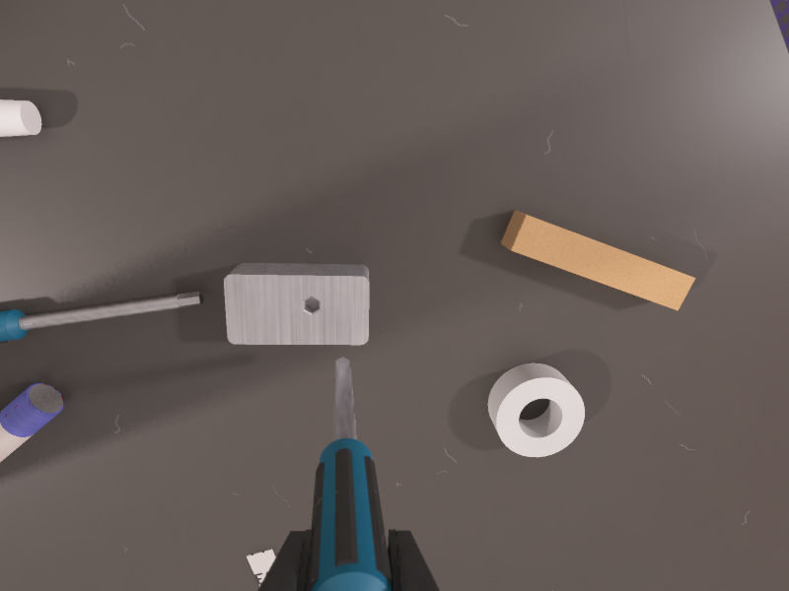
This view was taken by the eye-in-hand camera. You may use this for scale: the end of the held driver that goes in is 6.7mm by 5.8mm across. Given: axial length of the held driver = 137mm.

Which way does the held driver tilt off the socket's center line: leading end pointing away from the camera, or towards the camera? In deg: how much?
Away, 7 degrees
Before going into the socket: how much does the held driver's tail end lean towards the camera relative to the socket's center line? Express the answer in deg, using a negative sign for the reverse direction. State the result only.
7
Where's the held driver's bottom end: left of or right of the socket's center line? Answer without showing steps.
Right
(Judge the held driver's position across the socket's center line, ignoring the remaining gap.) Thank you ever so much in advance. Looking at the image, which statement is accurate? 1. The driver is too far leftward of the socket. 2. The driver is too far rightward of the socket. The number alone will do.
2
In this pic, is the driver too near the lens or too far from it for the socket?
Too far
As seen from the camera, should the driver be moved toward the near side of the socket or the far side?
near
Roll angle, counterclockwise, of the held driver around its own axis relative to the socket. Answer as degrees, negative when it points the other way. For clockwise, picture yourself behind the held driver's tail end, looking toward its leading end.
-1
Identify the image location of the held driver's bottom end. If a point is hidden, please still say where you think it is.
(342, 363)
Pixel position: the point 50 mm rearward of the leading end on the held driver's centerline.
(344, 409)
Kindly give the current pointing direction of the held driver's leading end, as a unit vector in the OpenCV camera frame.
[-0.10, -0.16, 0.98]
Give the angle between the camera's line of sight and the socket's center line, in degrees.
19 degrees
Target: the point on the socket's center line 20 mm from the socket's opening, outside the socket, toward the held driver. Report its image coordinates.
(306, 321)
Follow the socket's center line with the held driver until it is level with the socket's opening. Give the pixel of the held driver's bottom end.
(343, 351)
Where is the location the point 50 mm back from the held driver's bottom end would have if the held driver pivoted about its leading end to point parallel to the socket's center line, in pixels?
(337, 426)
